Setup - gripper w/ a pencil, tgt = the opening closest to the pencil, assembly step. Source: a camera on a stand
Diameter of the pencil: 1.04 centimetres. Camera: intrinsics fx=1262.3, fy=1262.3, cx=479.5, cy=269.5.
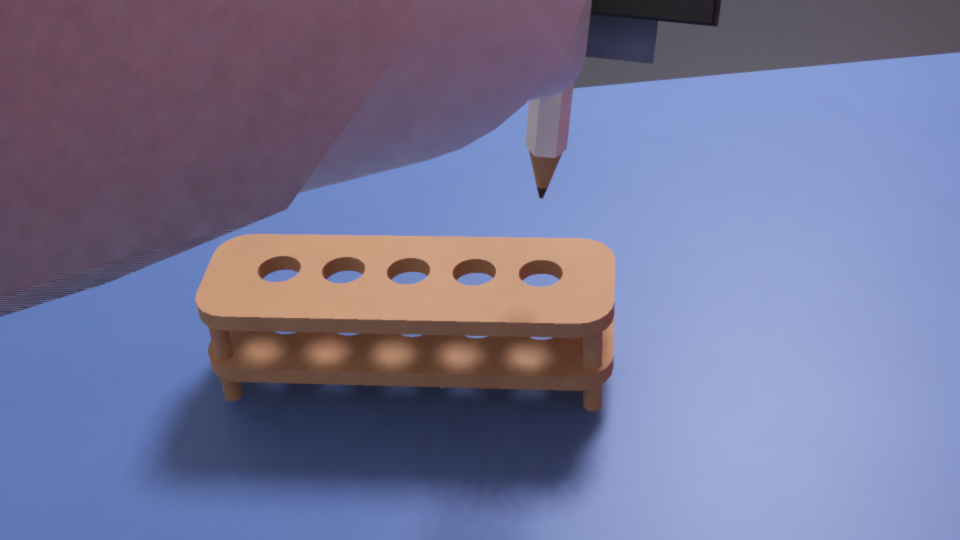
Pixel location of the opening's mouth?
(540, 273)
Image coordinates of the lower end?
(541, 197)
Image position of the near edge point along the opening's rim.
(541, 286)
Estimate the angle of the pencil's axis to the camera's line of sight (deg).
54 deg
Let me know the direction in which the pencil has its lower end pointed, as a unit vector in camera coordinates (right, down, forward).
[-0.05, 0.77, 0.63]
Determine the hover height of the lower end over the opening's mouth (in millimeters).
22.8 mm
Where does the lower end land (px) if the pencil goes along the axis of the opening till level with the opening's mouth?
(543, 267)
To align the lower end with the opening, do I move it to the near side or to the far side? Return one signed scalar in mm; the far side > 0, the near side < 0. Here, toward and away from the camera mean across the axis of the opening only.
-2.4
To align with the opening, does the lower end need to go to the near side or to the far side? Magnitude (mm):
Near side, 2.4 mm
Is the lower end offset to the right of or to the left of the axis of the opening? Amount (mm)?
Right, 0.7 mm
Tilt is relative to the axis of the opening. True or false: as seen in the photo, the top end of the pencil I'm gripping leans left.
False
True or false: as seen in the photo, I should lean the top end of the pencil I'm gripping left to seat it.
True
